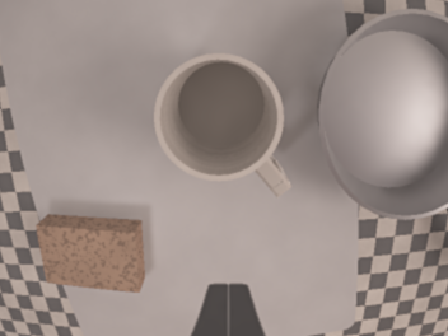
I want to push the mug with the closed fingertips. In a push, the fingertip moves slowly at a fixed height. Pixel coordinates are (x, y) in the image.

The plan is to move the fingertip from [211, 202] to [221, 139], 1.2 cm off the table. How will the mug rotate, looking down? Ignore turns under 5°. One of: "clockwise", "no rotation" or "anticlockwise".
no rotation
